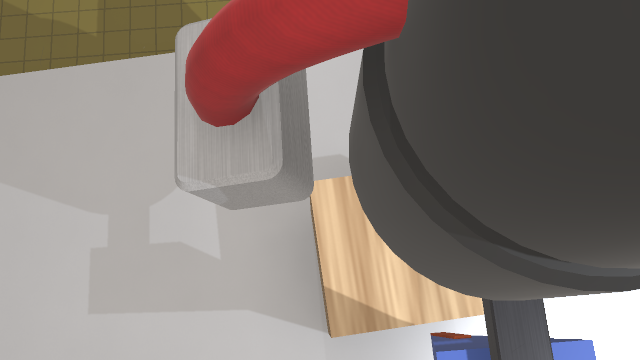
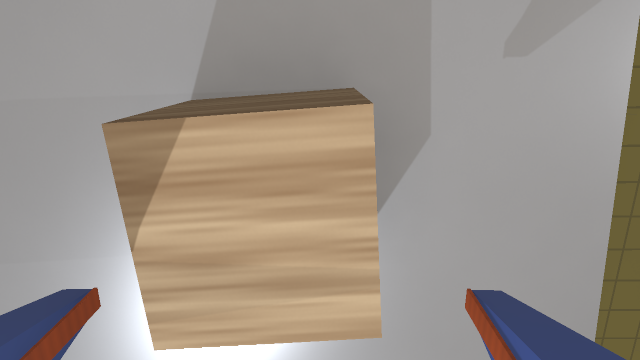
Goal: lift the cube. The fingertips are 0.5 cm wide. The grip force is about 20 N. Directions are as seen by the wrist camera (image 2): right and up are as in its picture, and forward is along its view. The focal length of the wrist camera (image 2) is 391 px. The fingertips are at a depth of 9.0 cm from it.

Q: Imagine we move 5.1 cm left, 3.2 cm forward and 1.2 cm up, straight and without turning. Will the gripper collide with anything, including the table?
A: Yes.
